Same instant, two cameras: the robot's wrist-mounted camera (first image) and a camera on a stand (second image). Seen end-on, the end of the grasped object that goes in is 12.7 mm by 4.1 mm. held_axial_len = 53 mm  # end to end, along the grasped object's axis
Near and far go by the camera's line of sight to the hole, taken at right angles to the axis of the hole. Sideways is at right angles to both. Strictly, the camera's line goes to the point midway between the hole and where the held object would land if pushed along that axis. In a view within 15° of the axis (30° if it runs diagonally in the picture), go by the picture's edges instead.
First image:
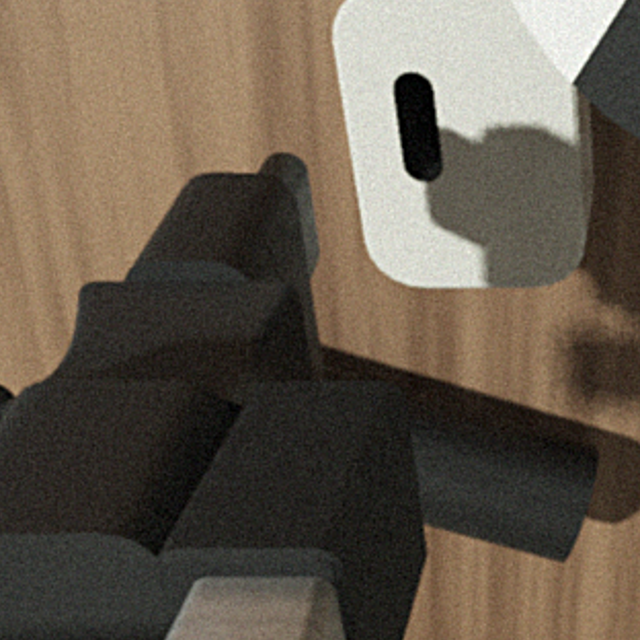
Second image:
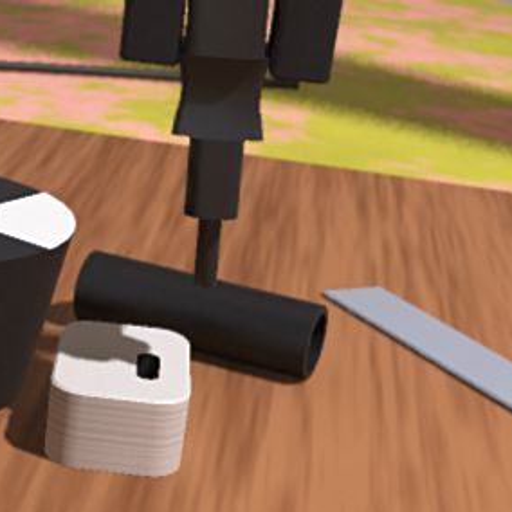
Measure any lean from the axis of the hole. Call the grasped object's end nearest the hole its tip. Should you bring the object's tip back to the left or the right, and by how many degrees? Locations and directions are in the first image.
The right, 3.2°

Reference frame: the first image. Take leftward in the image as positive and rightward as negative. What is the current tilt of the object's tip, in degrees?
3.2°

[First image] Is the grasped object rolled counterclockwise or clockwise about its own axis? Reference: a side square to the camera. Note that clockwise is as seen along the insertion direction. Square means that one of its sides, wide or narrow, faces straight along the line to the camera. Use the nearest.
counterclockwise

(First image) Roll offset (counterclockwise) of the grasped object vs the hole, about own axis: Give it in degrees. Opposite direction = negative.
-2.0

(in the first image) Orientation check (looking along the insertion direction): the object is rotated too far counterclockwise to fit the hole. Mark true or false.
False

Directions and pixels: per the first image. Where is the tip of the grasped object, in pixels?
(292, 209)

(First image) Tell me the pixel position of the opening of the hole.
(418, 128)

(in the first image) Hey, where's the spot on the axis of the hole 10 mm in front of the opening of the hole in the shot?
(398, 170)

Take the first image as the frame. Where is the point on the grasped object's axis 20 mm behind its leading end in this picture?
(235, 333)

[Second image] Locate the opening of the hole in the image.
(148, 366)

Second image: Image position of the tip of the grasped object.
(205, 276)

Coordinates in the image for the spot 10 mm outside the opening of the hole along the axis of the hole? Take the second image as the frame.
(154, 315)

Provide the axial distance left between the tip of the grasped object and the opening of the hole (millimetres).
18.5

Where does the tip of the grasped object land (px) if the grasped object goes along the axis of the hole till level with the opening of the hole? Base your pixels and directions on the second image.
(191, 371)

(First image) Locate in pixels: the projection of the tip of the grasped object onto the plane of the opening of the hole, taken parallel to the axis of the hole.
(342, 127)

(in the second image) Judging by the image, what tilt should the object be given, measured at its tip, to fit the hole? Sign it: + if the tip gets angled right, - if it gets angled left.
-3.0°

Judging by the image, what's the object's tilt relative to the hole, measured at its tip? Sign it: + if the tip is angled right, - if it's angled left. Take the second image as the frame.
3.0°

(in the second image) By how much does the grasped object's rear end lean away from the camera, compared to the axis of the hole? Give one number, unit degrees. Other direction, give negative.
1.0
